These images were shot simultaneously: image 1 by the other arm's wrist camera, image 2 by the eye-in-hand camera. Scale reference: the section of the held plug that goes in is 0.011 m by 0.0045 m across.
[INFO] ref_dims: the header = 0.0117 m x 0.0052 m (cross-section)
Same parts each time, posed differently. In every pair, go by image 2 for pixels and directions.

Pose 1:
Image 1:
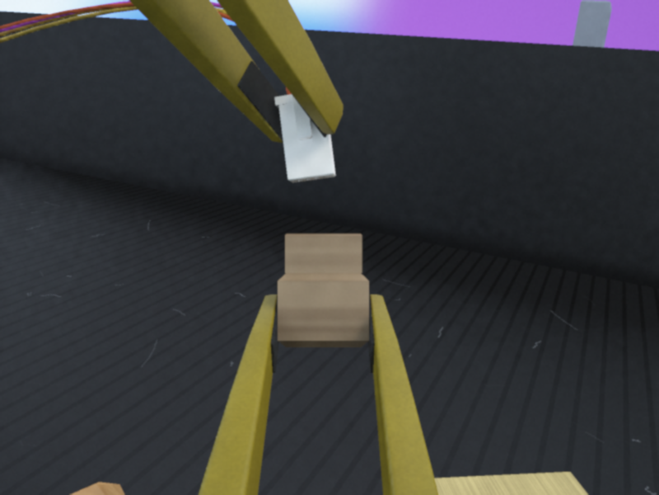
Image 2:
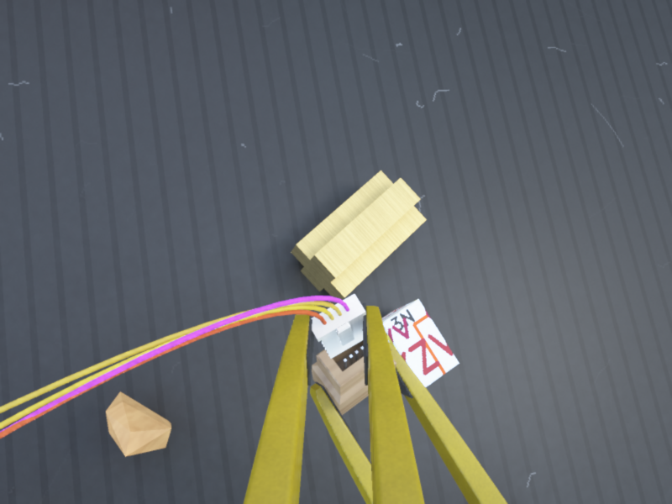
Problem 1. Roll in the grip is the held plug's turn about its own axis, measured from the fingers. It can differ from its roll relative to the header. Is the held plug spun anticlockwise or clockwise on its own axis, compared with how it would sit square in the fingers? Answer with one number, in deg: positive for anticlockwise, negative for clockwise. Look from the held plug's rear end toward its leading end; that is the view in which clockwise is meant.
29

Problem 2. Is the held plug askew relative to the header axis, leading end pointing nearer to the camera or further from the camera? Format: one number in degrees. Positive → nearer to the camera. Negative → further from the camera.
-5

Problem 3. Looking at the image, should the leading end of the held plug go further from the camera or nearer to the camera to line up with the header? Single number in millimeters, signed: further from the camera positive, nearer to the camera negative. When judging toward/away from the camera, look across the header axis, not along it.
1.7

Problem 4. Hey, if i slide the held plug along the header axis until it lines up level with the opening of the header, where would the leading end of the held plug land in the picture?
(345, 357)

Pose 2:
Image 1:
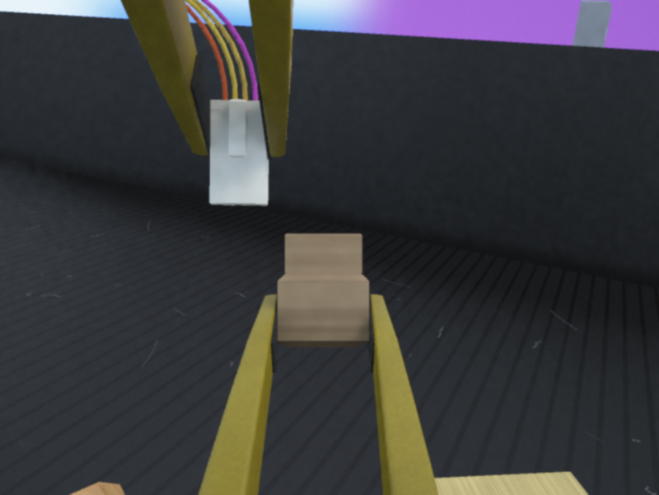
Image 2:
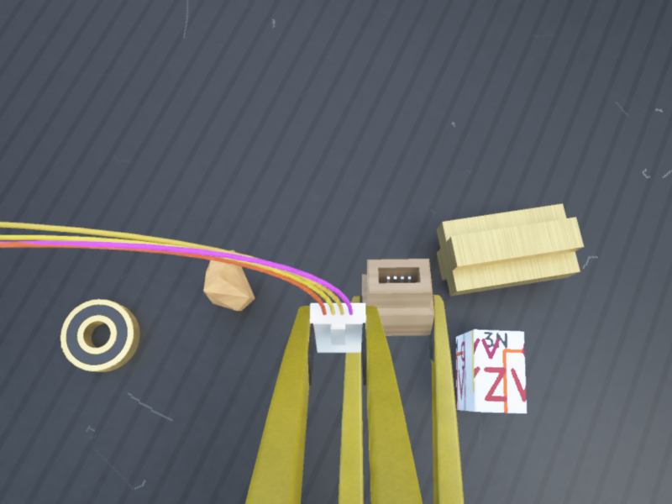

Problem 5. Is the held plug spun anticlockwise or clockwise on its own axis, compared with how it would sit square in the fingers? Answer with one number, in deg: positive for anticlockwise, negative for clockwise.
0

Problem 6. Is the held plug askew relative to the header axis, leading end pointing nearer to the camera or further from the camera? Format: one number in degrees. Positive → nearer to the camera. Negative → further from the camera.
-5

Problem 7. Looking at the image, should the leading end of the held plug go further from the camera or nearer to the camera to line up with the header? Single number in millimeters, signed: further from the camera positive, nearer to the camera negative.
23.9

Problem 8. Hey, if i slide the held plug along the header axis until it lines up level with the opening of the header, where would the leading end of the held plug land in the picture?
(339, 351)
